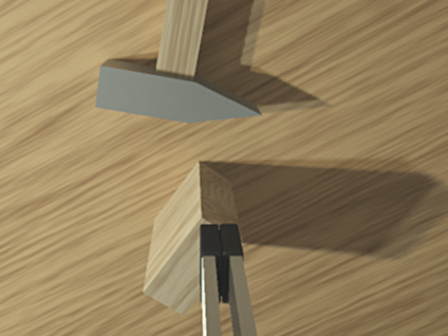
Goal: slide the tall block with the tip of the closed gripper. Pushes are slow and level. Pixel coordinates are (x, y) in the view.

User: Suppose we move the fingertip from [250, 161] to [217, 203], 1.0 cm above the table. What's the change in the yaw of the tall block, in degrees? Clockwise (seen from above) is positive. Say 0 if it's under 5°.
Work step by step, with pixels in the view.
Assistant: In the view, it goes mostly down.
The center of mass is at [192, 229]. Projected to the push's height, it's at [192, 206].
The push's line passes right of the center of mass.
Pushing down, right of the center of mass, turns it clockwise.
Answer: 14
